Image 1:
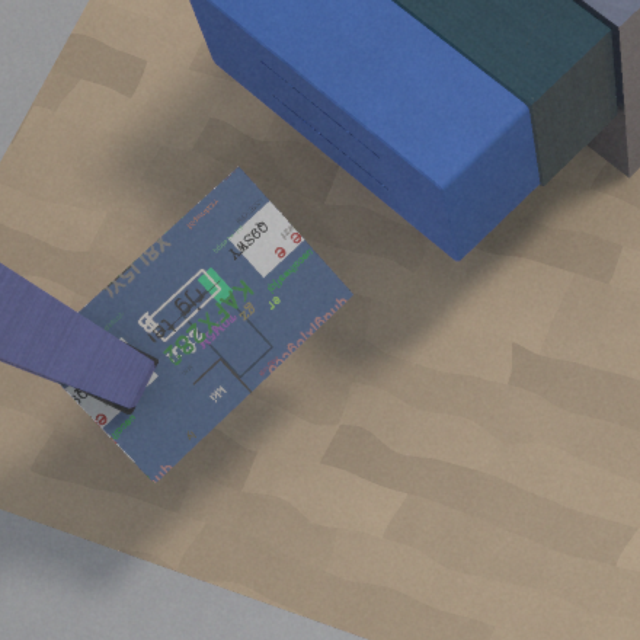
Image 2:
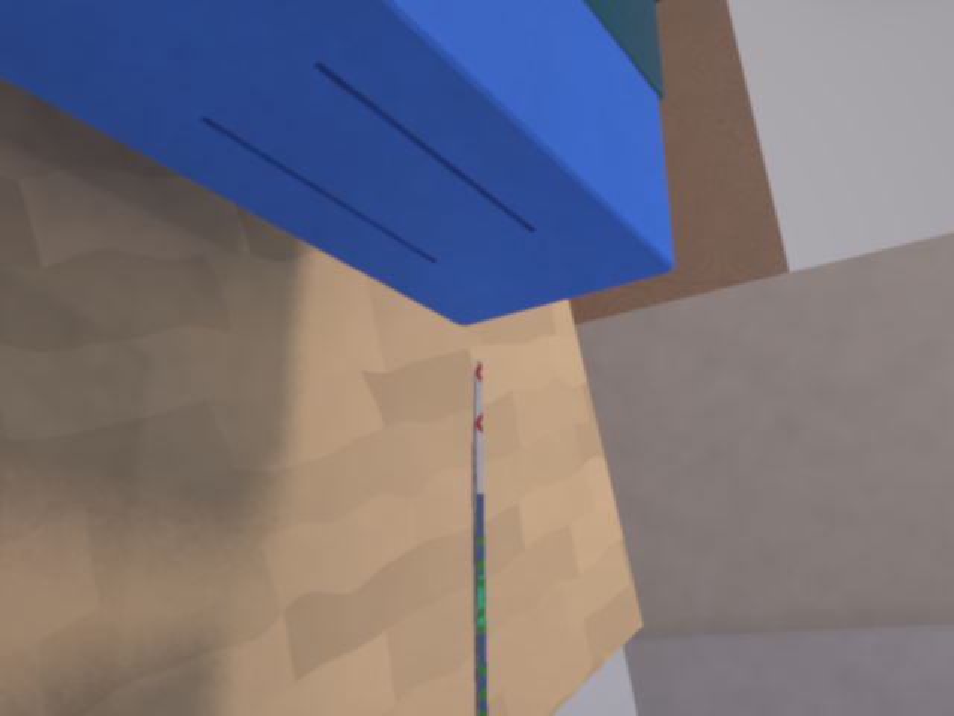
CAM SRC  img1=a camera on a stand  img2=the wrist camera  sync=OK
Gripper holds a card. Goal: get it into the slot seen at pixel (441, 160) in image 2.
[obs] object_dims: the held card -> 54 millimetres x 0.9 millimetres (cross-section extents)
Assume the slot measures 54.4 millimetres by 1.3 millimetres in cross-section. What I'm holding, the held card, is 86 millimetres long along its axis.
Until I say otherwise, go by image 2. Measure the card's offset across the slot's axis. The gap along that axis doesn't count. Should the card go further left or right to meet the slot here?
left

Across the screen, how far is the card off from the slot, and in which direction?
5.0 mm to the right

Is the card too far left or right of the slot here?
right

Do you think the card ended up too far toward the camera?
No

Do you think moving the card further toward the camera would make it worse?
No
